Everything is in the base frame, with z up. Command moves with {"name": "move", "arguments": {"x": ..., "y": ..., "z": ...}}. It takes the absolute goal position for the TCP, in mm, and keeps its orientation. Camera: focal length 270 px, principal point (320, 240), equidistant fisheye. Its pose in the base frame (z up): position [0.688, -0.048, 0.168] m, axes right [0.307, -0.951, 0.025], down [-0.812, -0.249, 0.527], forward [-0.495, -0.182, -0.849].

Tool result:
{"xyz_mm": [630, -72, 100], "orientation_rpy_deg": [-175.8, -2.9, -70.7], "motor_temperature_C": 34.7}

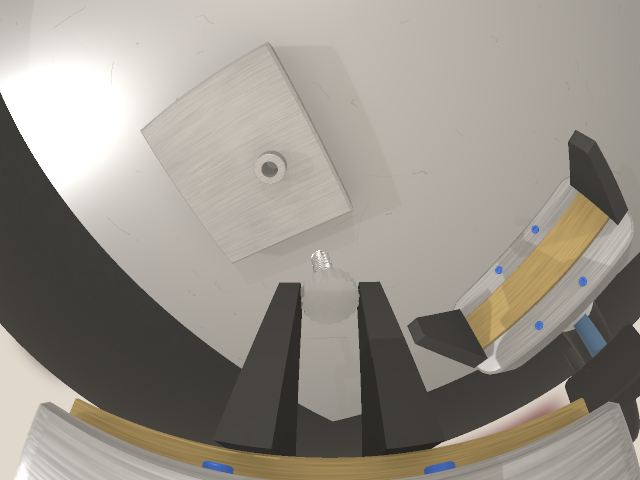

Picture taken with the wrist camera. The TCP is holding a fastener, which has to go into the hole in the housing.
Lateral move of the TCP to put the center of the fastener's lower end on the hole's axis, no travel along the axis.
{"name": "move", "arguments": {"x": 644, "y": -40, "z": 100}}
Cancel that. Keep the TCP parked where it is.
{"name": "move", "arguments": {"x": 630, "y": -72, "z": 100}}
